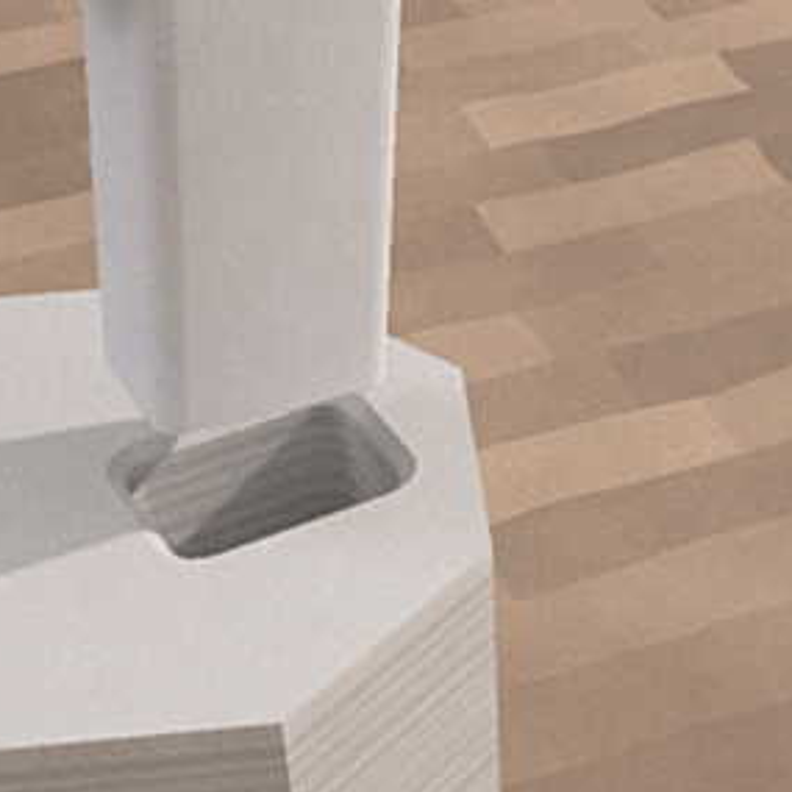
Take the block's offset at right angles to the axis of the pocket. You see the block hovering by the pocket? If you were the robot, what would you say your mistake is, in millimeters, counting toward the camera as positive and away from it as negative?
-1.5 mm
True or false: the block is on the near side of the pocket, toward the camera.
False
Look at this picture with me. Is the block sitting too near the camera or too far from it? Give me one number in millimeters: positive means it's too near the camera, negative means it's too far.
-1.5 mm
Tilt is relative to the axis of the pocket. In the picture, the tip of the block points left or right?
left
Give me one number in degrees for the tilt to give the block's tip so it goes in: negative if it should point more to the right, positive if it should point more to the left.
-6°
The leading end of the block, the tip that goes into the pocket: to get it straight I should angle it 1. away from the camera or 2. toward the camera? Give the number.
1
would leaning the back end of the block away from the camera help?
no
